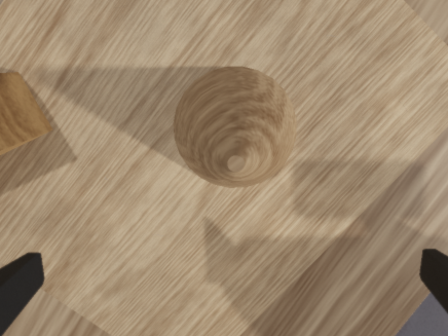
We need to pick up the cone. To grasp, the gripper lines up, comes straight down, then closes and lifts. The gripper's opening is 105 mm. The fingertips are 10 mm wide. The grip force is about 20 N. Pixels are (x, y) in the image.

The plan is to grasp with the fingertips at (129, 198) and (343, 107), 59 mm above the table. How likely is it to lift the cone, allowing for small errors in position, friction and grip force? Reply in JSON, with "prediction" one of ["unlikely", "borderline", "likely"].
{"prediction": "likely"}
